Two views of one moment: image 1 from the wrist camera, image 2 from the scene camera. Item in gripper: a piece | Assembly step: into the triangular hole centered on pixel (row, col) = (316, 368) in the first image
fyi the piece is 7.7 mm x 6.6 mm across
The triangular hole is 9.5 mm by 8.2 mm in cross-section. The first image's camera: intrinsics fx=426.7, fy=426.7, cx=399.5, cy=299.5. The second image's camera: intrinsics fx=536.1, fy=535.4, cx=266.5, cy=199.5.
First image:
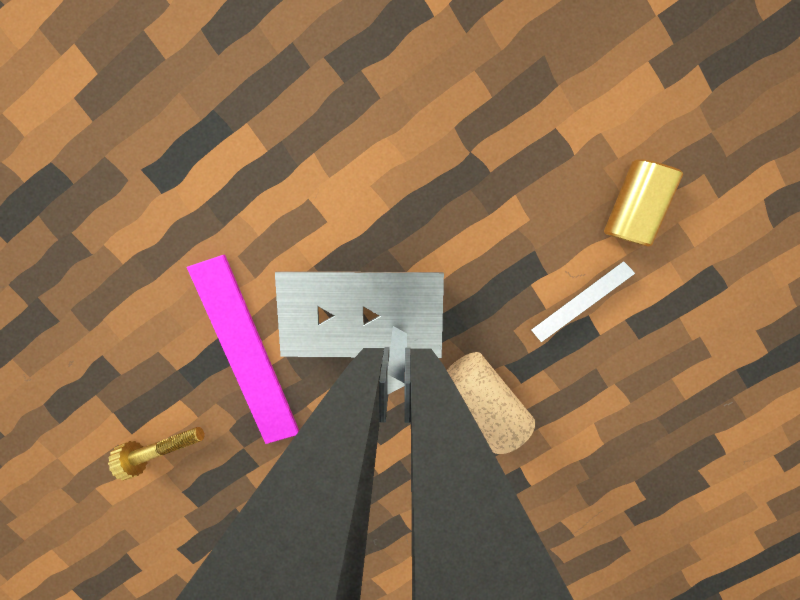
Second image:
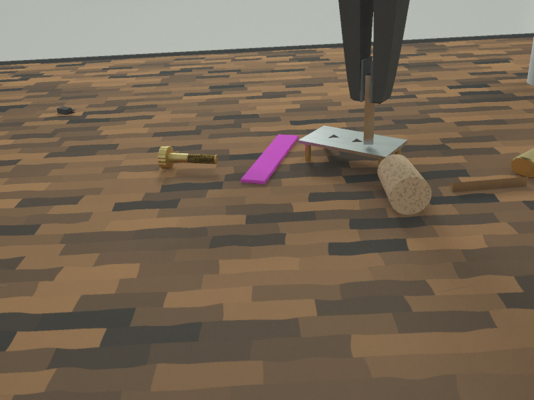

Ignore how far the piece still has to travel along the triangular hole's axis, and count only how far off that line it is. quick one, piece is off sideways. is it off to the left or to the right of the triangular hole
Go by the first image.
to the right
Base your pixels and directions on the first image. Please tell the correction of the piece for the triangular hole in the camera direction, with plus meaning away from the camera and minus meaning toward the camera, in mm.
-5 mm
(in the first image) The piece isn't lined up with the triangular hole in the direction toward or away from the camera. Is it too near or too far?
Too far
